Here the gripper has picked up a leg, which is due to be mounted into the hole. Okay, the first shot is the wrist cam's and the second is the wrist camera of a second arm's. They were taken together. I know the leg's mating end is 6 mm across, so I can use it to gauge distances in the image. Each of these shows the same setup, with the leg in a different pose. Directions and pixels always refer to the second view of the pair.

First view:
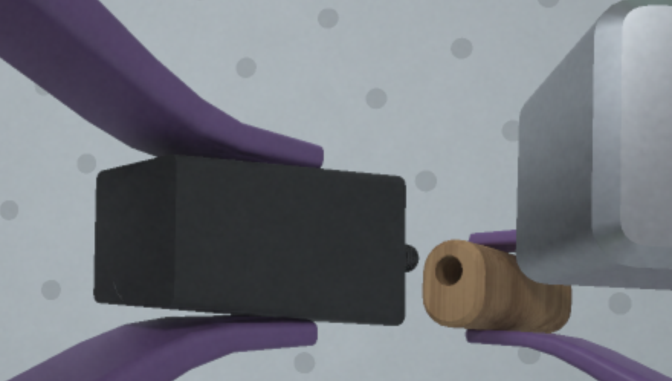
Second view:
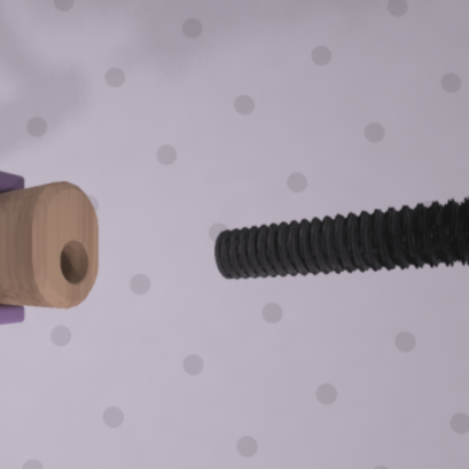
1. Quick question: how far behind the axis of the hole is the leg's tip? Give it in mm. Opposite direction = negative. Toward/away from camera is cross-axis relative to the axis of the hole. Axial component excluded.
-4.8
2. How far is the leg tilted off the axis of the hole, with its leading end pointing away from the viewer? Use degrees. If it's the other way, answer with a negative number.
1

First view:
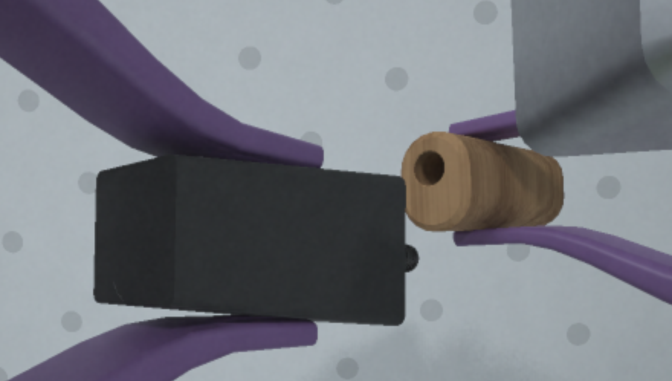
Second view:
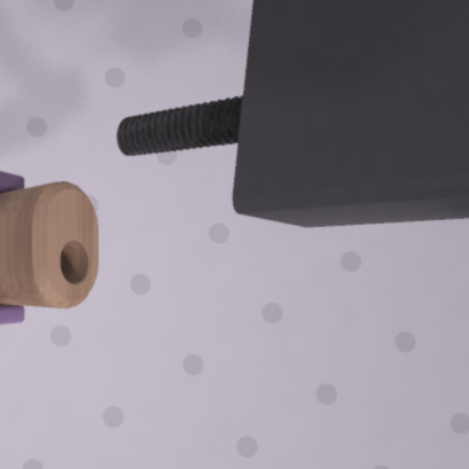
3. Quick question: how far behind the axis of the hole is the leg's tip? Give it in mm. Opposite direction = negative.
4.4

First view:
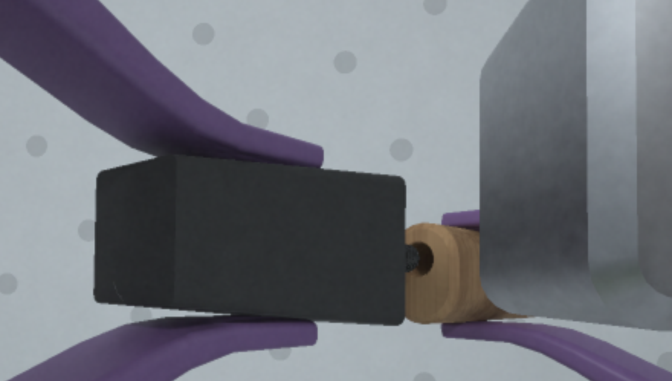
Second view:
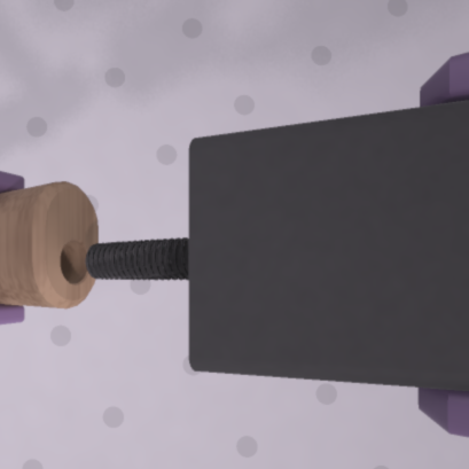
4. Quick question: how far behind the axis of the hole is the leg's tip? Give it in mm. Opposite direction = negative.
0.0
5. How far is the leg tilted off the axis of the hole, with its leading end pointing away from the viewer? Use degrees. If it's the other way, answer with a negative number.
0

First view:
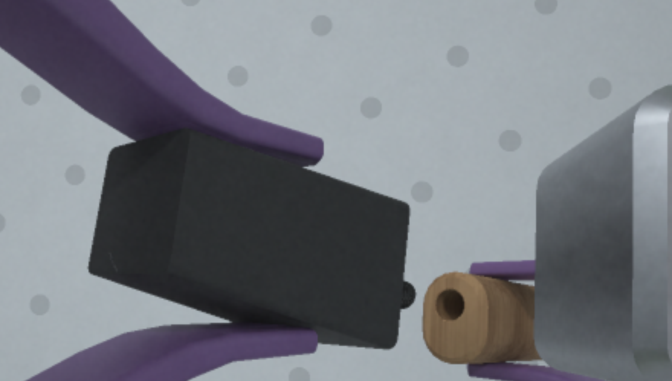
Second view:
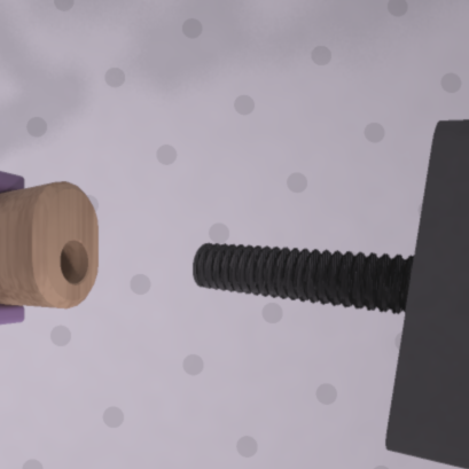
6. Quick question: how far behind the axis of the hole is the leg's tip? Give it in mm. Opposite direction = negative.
-1.2
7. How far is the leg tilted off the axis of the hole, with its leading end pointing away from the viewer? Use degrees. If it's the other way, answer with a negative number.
1

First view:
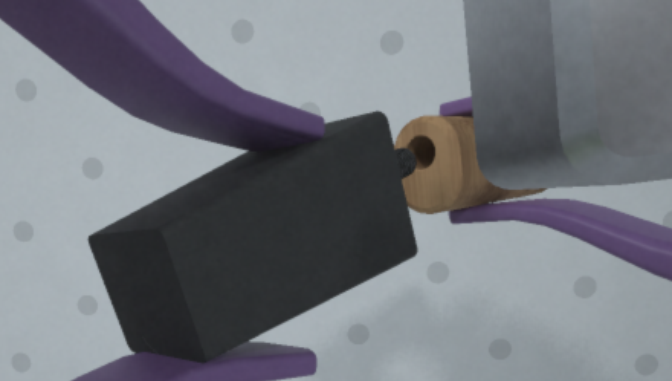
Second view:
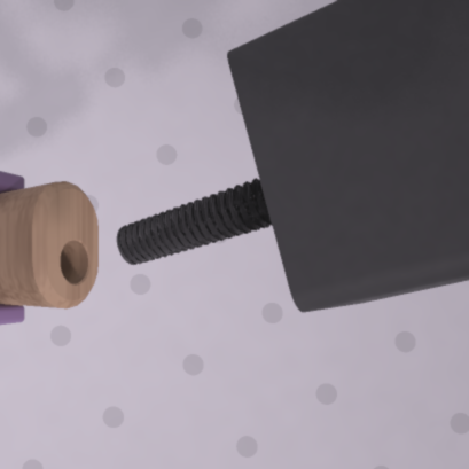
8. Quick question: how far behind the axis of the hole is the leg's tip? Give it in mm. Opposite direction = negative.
-3.3
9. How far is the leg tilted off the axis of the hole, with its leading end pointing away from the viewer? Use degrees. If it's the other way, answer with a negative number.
-2
